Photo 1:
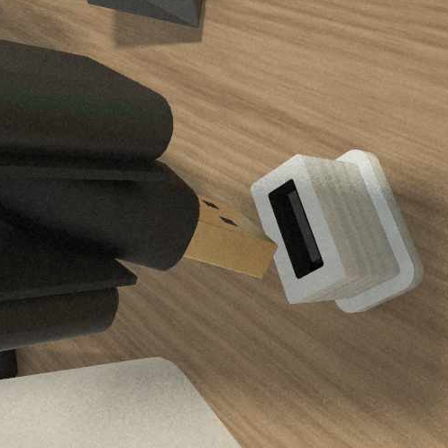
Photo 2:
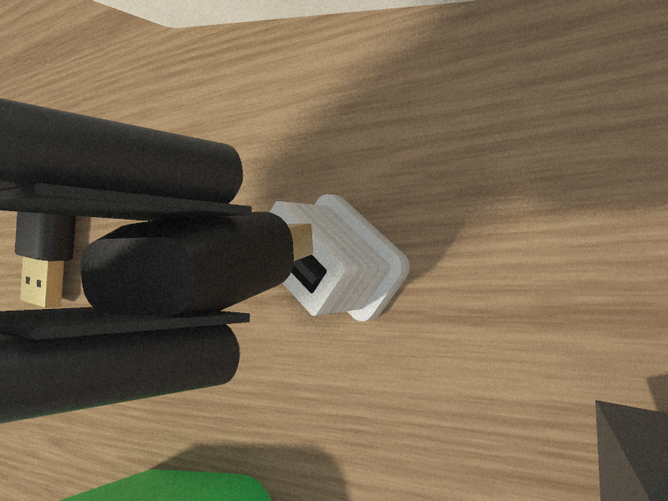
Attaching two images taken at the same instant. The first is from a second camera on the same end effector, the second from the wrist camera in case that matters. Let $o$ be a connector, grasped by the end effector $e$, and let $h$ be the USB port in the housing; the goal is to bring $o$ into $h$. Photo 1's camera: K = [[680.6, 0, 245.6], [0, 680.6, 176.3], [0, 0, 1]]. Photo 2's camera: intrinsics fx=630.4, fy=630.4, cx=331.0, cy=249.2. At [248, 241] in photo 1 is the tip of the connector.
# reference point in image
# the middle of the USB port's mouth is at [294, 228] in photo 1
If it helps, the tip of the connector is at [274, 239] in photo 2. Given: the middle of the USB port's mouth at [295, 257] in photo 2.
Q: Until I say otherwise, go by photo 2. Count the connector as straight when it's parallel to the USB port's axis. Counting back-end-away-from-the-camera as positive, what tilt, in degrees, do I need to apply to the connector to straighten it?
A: 17 degrees
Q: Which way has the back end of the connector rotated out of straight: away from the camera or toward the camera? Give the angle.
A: Toward the camera, 17°
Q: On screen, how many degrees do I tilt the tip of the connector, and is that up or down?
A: 7°, down
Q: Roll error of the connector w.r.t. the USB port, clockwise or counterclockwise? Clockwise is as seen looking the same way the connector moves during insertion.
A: Counterclockwise
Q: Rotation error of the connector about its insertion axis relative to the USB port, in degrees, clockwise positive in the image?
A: -39
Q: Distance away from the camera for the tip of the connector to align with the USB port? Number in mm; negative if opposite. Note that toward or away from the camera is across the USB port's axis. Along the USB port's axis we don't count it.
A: 1
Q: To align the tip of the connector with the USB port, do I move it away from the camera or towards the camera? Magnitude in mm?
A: 1 mm away
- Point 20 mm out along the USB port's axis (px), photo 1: [177, 224]
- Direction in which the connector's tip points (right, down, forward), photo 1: [0.79, 0.30, 0.53]
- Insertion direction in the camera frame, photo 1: [0.68, 0.08, 0.73]
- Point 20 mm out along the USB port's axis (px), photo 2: [196, 258]
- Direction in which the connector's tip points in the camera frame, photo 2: [0.32, -0.12, 0.94]
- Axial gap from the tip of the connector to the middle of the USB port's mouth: 6 mm
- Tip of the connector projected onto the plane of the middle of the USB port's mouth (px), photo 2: [301, 240]
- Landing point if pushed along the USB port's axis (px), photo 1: [281, 242]
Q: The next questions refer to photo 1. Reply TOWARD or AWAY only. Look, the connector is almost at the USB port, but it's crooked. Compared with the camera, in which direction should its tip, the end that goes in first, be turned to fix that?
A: AWAY
